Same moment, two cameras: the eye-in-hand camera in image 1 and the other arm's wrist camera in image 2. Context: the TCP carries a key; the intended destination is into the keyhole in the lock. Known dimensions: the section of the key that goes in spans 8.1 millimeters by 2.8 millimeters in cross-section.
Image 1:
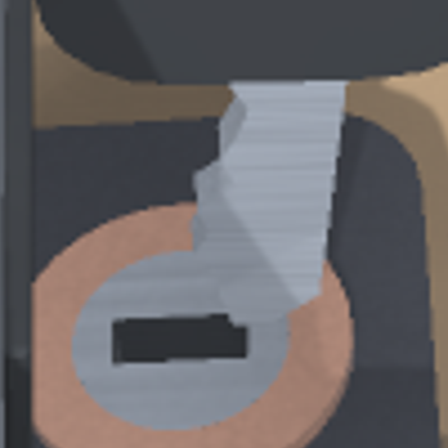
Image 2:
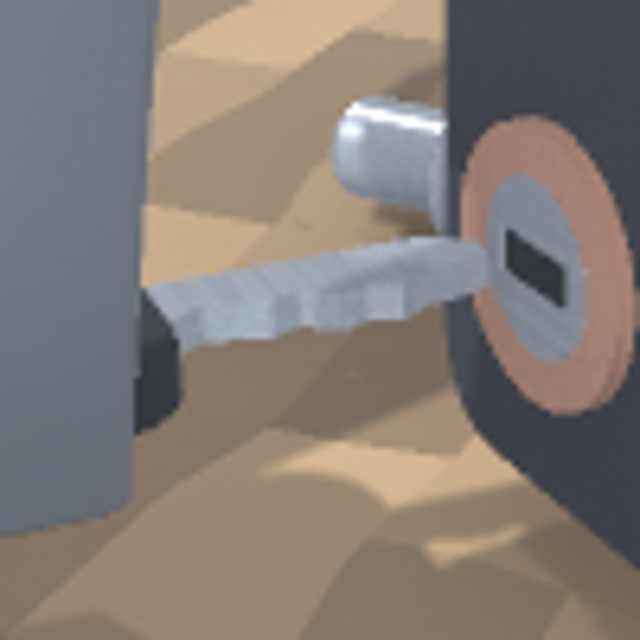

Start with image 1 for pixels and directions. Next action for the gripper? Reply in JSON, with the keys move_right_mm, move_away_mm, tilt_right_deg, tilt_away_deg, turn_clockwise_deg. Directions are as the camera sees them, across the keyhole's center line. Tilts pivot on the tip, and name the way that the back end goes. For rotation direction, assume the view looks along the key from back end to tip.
{"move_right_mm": -4.8, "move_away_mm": -0.4, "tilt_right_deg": -8, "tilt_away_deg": 0, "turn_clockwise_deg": 3}
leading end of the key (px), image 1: [250, 306]
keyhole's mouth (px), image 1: [180, 338]
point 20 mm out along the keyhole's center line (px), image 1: [144, 158]
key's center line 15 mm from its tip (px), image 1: [264, 164]
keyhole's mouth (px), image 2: [535, 268]
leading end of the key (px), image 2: [482, 263]
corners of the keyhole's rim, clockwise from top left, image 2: [504, 225], [567, 268], [566, 313], [504, 268]
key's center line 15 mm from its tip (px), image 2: [289, 300]
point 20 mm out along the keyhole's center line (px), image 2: [287, 327]
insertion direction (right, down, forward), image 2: [0.84, -0.21, 0.50]
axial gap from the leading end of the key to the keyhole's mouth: 1.8 mm
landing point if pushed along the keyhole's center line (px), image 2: [502, 259]
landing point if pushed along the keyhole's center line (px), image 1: [253, 320]
